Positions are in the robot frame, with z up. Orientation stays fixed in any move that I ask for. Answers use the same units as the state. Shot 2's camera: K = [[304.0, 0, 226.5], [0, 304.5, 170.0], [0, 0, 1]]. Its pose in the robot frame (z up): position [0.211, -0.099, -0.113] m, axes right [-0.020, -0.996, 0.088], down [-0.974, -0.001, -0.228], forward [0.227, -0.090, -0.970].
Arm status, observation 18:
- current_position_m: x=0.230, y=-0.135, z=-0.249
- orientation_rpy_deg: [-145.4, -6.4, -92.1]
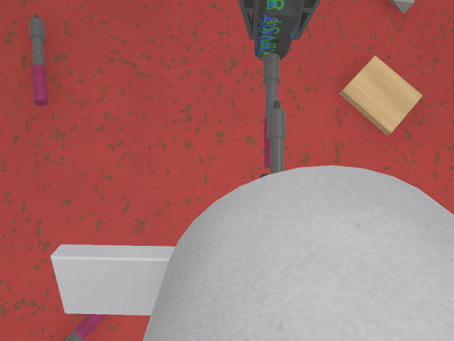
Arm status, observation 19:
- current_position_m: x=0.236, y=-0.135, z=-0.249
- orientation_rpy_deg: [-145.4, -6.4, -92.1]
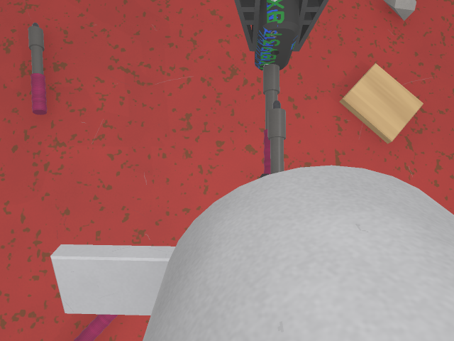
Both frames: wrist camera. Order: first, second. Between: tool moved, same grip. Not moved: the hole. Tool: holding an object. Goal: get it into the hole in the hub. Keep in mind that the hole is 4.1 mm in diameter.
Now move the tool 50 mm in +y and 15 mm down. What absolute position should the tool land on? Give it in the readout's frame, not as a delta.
x=0.236, y=-0.085, z=-0.264
